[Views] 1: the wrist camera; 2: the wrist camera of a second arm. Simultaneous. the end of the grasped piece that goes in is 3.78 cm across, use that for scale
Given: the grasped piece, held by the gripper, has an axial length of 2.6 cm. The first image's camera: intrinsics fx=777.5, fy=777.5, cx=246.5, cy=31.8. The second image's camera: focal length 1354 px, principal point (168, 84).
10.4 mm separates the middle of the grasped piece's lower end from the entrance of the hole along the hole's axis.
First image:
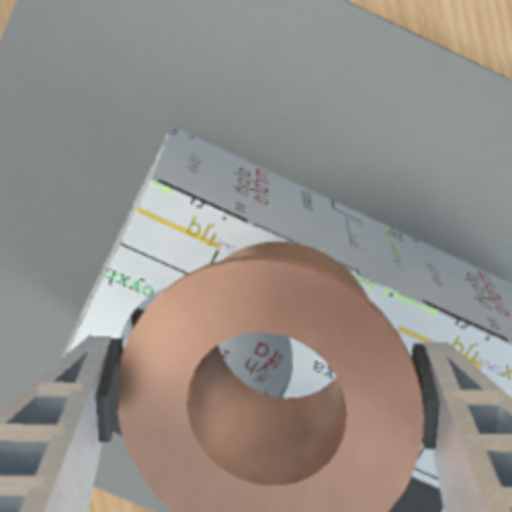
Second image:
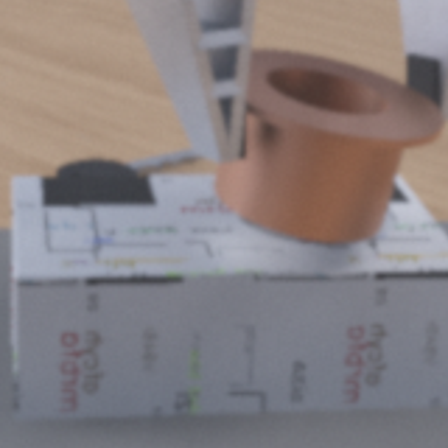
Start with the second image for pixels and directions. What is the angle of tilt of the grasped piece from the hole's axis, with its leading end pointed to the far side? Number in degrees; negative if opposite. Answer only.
1

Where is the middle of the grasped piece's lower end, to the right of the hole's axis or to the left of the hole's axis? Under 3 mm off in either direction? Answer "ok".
left

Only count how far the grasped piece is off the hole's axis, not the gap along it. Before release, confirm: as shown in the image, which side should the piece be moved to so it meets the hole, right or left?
Right

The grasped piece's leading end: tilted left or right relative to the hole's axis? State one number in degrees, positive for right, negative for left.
-10

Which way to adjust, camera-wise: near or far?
Far.

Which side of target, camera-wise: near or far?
Near.
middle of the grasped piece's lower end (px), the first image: (282, 333)
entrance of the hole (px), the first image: (204, 360)
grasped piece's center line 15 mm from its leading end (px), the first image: (273, 373)
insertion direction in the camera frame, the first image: [0.03, -0.22, 0.98]
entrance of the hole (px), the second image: (315, 212)
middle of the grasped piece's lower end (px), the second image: (298, 202)
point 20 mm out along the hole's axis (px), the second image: (321, 131)
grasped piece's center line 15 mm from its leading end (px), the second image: (314, 139)
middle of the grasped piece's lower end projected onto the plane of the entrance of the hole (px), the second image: (295, 246)
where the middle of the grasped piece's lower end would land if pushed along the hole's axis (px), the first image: (281, 304)

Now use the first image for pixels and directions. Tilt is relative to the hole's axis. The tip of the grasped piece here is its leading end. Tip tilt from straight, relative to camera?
6° away from the camera.

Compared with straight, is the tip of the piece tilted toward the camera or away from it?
The tip is tilted 6° away from the camera.
